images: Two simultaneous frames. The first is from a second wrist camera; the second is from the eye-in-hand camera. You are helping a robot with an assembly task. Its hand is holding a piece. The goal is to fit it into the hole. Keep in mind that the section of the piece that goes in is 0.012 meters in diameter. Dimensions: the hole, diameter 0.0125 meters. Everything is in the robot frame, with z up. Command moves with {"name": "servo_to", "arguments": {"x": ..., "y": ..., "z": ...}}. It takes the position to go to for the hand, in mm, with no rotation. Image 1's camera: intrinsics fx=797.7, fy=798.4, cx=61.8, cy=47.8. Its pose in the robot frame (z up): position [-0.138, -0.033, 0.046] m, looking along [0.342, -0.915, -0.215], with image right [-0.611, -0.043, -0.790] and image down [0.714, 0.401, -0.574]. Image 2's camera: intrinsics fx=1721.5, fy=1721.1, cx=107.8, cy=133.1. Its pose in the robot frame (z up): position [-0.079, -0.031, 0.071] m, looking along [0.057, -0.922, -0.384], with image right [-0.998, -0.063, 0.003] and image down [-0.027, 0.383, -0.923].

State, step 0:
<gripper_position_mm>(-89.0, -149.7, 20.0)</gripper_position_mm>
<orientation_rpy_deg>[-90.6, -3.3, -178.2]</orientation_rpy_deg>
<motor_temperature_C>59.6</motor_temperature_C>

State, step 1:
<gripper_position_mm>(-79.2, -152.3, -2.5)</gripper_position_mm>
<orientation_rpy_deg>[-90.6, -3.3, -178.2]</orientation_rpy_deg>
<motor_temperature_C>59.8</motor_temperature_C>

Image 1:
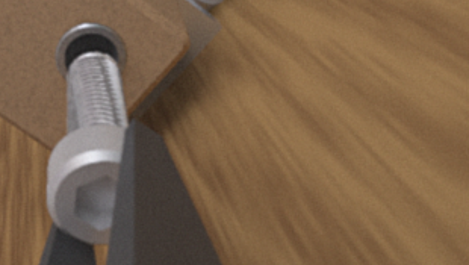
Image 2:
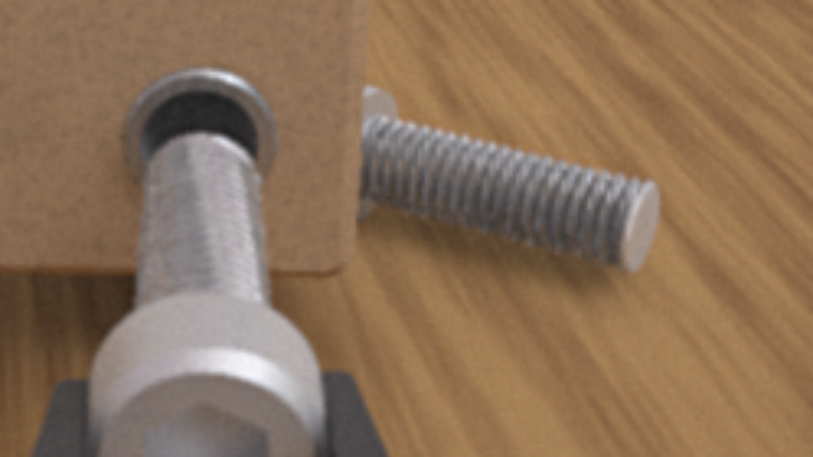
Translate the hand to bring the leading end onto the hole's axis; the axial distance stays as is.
{"name": "servo_to", "arguments": {"x": -79.2, "y": -152.3, "z": -1.8}}
